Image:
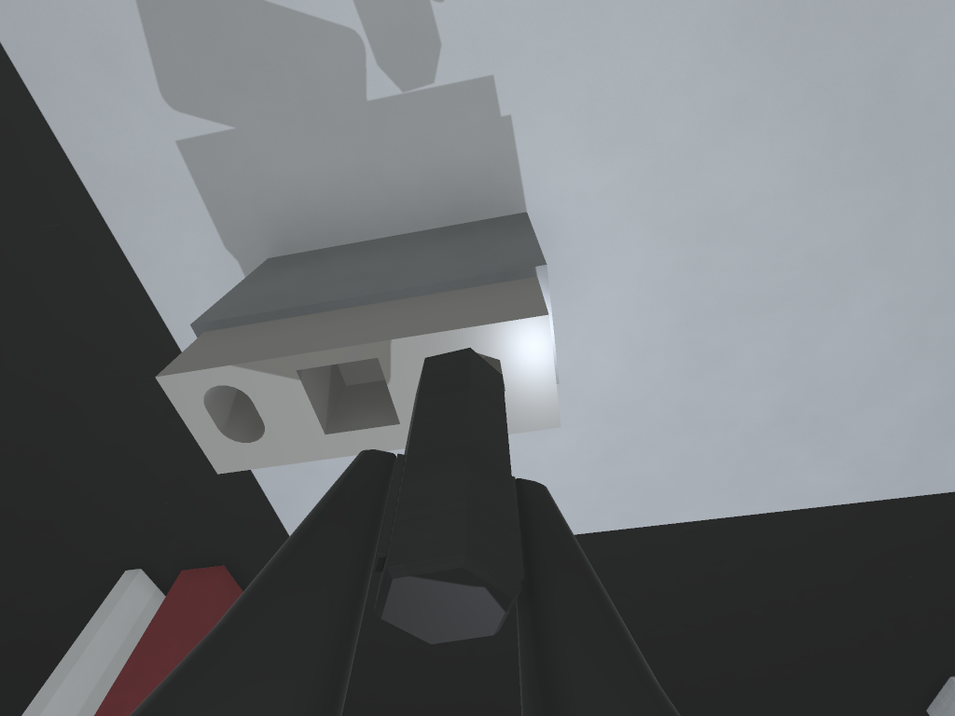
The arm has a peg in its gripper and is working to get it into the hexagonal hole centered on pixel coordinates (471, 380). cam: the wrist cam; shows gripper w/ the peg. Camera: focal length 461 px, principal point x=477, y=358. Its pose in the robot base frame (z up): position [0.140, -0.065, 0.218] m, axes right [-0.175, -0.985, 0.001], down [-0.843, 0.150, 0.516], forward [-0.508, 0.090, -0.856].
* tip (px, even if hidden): x=458, y=382
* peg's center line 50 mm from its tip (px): x=448, y=562
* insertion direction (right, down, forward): [0.00, -0.52, 0.86]
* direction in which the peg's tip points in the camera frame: [0.00, -0.52, 0.86]
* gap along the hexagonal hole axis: 22 mm
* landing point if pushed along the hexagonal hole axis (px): x=461, y=339
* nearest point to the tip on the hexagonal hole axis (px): x=470, y=427
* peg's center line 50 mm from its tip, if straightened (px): x=448, y=562

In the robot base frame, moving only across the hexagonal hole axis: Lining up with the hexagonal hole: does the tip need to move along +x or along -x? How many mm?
-x, 14 mm

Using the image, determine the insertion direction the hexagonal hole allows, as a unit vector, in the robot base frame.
[0.00, 0.00, -1.00]

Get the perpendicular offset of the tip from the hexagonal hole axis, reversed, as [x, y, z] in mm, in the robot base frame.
[-14.5, -0.1, 0.0]

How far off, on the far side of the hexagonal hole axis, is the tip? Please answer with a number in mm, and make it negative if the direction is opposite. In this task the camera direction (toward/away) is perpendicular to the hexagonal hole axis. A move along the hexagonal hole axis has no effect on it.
-14

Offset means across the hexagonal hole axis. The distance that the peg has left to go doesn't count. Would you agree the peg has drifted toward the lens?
Yes

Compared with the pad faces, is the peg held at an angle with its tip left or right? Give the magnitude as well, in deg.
0 degrees
